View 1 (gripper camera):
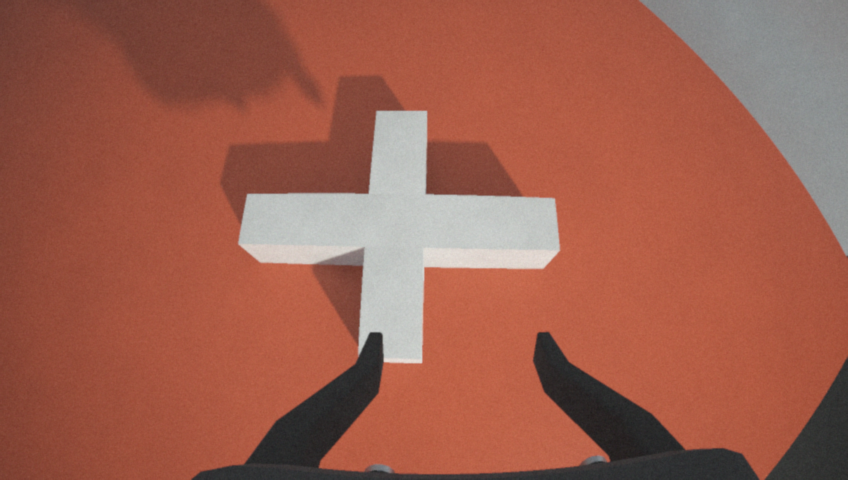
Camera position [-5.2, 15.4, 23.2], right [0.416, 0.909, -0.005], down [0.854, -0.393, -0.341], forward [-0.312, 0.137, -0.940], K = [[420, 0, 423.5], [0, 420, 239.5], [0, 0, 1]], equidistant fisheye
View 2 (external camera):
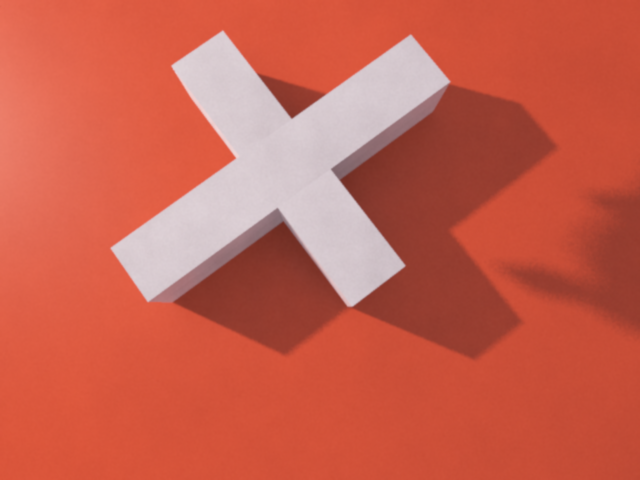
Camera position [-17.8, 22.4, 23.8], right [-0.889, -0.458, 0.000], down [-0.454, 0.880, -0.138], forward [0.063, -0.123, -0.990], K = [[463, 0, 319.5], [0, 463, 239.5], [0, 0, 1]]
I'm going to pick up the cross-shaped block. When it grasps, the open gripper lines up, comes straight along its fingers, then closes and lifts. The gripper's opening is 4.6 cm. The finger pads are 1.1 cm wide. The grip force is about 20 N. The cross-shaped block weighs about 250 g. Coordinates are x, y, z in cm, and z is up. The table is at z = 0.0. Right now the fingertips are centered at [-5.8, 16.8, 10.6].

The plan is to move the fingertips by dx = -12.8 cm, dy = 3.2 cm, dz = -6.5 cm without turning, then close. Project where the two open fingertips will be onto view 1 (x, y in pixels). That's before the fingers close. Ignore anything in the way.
[360, 119] and [442, 119]

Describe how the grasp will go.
The fingers miss it, and close on air.

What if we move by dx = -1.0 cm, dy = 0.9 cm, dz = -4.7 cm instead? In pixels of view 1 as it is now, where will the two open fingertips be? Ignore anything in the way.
[405, 328] and [515, 328]

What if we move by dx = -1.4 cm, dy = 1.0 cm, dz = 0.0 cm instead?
[396, 293] and [542, 293]

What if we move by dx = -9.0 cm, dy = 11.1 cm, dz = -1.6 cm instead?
[533, 64] and [621, 73]

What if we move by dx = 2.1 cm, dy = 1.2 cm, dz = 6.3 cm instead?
[473, 400] and [725, 376]
